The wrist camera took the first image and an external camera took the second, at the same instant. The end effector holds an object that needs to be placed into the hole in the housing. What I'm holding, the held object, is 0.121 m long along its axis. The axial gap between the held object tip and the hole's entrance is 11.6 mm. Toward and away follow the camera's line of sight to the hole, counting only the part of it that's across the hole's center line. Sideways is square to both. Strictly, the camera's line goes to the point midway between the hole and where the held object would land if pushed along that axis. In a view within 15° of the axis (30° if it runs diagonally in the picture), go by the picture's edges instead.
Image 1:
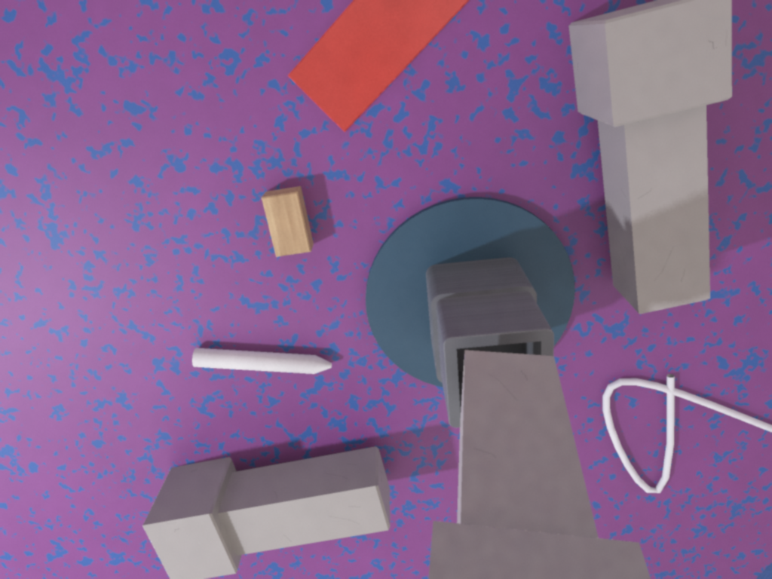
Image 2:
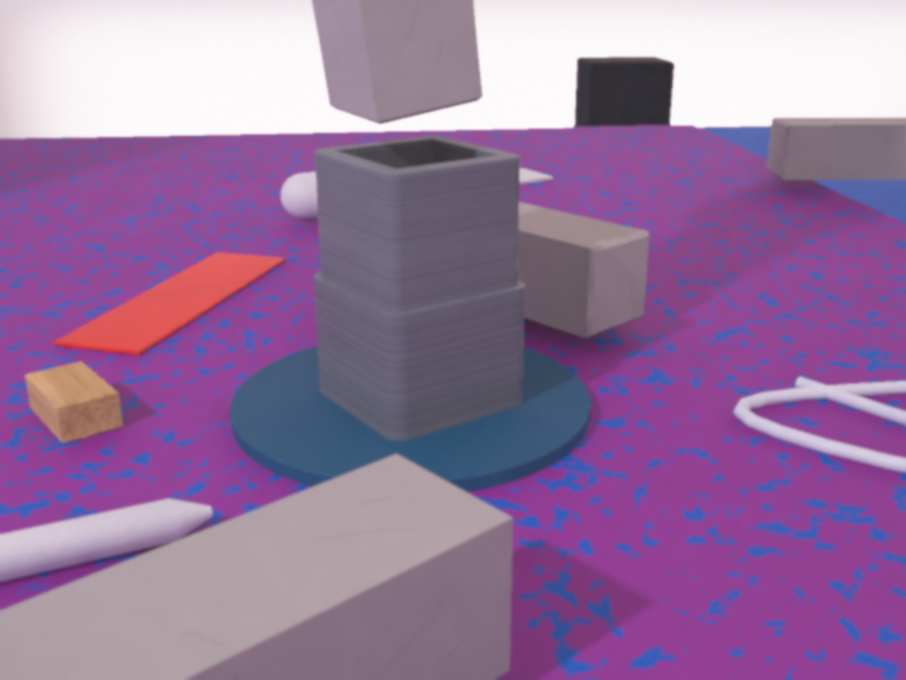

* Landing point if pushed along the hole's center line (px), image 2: x=405, y=150
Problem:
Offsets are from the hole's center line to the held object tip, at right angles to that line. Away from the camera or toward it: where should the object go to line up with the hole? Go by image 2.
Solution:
Toward it
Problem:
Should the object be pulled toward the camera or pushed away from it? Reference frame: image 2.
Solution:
pulled
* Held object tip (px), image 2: x=405, y=105
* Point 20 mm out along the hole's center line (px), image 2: x=414, y=74
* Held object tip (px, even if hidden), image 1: x=505, y=387
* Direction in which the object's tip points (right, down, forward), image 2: [0.12, 0.90, 0.43]
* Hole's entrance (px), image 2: x=415, y=152
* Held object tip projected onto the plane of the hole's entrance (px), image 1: x=499, y=370
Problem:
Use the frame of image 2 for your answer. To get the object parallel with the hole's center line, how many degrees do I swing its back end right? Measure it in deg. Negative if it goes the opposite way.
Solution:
7
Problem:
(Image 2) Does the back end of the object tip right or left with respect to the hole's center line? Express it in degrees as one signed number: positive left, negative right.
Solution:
7
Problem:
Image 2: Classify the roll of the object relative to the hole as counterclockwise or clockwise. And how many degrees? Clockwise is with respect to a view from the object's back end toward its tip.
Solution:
6° clockwise
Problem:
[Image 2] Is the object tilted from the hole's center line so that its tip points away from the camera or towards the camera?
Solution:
Away
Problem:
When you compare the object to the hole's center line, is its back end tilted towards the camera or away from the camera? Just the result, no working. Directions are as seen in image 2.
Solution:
Towards
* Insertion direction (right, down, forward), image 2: [0.00, 0.93, 0.36]
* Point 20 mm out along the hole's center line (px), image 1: x=510, y=412
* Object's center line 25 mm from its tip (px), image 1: x=508, y=432
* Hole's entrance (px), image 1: x=499, y=380
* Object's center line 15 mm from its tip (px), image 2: x=397, y=47
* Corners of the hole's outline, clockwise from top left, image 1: x=456, y=348, x=541, y=341, x=540, y=411, x=460, y=418
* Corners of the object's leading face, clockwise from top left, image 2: x=335, y=109, x=426, y=88, x=477, y=101, x=380, y=125
